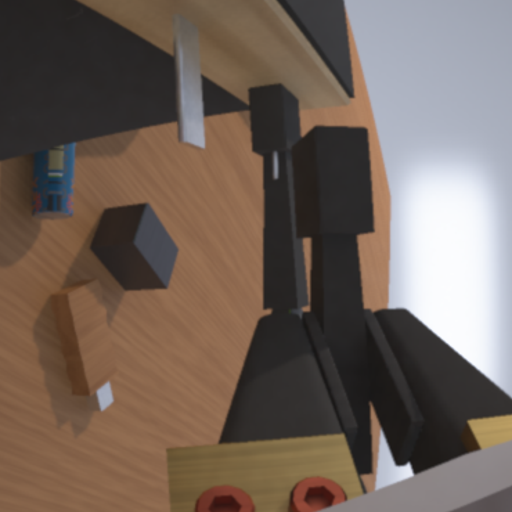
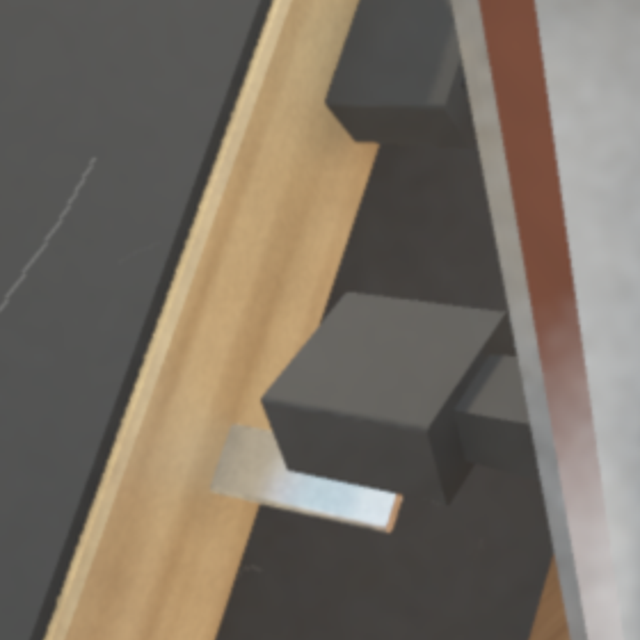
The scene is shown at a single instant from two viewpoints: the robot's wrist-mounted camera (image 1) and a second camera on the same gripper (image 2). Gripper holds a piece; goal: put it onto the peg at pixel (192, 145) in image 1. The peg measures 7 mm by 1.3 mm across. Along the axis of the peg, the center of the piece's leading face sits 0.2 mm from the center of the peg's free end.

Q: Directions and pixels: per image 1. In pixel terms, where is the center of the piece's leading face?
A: (327, 136)
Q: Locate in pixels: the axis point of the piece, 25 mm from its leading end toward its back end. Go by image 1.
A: (336, 319)
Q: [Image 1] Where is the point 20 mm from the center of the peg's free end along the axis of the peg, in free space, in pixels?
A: (200, 286)
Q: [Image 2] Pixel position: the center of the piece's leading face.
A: (315, 379)
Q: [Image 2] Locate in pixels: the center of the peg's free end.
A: (399, 494)
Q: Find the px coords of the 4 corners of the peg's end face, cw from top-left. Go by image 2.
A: (407, 456), (413, 460), (390, 533), (384, 529)
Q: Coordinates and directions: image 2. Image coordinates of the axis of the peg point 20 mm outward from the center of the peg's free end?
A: (613, 539)
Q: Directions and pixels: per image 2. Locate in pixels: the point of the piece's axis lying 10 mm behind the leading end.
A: (432, 399)
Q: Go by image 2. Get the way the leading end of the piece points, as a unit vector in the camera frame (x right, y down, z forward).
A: [-0.87, -0.19, 0.46]
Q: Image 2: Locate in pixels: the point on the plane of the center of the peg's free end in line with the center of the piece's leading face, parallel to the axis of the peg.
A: (313, 379)
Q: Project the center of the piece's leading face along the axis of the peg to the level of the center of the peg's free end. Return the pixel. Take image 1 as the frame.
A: (327, 135)
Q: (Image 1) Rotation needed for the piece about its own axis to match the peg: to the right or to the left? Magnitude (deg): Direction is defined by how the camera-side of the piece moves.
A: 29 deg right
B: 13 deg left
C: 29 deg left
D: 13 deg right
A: C
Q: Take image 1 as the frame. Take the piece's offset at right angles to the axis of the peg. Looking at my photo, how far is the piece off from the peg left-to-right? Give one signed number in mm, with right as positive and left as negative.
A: +19 mm
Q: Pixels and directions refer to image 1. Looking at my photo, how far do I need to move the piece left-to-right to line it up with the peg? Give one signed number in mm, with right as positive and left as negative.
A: -19 mm
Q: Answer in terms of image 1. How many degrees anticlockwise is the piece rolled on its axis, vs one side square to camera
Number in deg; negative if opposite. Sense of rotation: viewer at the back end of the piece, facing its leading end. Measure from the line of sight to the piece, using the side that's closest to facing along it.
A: -17
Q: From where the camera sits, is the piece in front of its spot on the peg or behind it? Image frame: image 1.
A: in front
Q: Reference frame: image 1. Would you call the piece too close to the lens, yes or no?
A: Yes
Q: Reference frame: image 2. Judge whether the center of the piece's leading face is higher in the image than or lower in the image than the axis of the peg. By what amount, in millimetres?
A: higher, 8 mm
